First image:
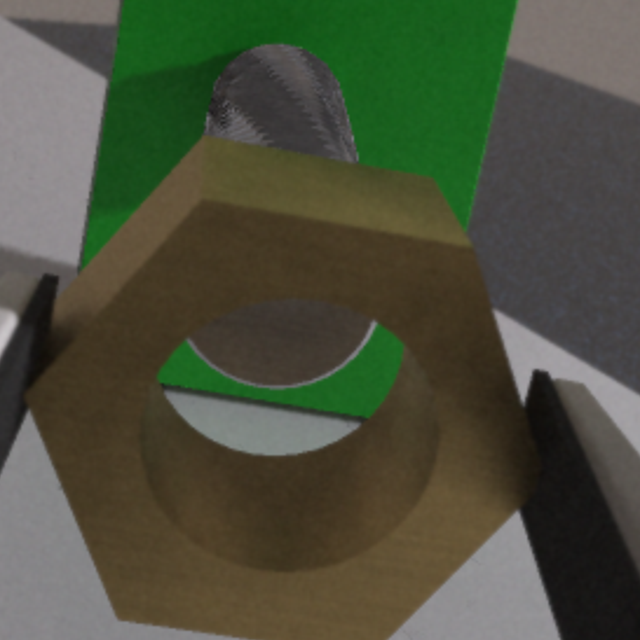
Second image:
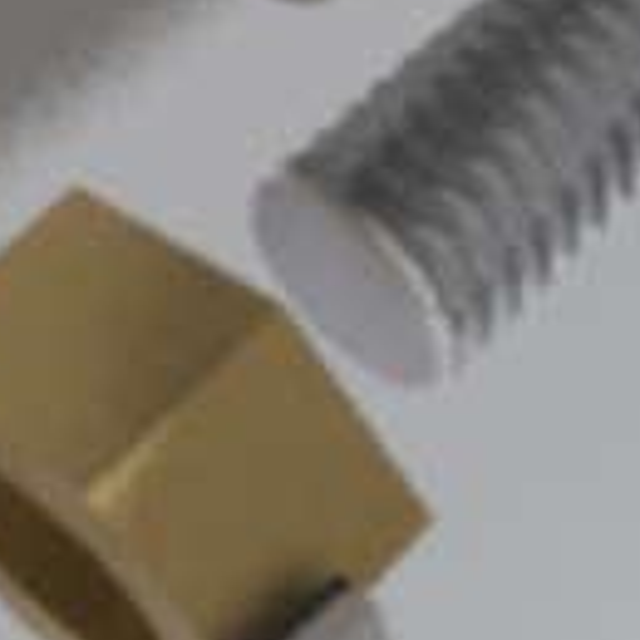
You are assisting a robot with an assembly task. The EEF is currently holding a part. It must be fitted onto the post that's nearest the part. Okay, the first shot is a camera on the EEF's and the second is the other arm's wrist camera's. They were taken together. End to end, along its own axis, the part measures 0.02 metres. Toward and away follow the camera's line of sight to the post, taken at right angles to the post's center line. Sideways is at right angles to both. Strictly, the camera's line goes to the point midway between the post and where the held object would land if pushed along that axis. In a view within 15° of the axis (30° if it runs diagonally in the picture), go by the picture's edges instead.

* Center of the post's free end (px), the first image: (277, 293)
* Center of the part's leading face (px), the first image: (278, 340)
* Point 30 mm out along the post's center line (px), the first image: (277, 417)
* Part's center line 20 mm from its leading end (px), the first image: (290, 437)
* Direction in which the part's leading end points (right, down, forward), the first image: [-0.05, -0.24, 0.97]
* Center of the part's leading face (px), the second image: (231, 392)
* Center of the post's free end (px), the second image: (343, 291)
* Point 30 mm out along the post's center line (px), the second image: (79, 530)
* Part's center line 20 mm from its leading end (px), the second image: (55, 565)
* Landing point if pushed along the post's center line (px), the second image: (343, 290)
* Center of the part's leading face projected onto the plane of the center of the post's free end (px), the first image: (278, 292)
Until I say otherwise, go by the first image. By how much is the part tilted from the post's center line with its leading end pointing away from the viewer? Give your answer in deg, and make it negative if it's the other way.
-1
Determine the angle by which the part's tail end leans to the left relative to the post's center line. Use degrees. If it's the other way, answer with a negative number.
-3
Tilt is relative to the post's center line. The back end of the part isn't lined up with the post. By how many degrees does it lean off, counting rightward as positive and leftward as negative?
+3°
